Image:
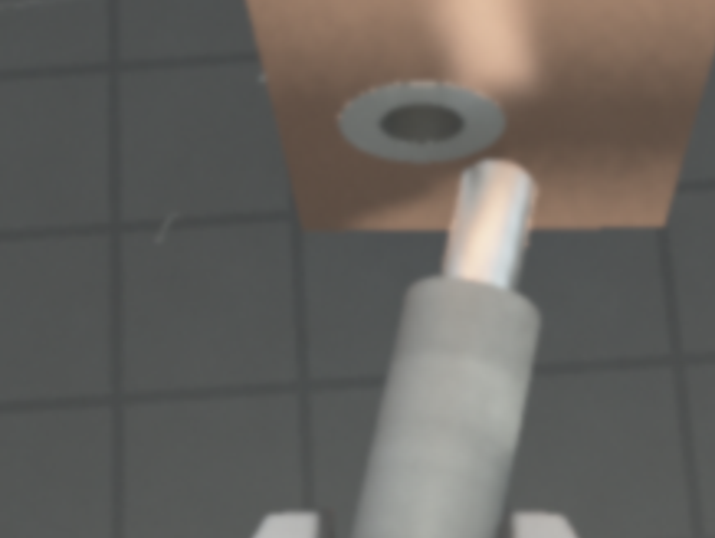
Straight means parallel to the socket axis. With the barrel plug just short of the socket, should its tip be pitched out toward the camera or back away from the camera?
Out toward the camera
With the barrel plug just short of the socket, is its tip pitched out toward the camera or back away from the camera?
Back away from the camera
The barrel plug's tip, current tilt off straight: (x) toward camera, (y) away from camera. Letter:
y
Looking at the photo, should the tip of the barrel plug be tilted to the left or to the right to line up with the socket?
To the left.
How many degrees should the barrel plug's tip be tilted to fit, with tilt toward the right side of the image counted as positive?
-11.7°
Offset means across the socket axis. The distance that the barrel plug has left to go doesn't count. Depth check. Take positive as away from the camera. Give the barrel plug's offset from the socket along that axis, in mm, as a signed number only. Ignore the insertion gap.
+2.6
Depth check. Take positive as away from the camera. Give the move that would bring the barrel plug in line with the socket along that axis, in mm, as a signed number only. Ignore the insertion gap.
-2.6
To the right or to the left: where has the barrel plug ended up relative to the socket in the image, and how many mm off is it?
To the right, 5.8 mm
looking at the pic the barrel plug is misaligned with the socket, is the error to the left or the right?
to the right
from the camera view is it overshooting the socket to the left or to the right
to the right
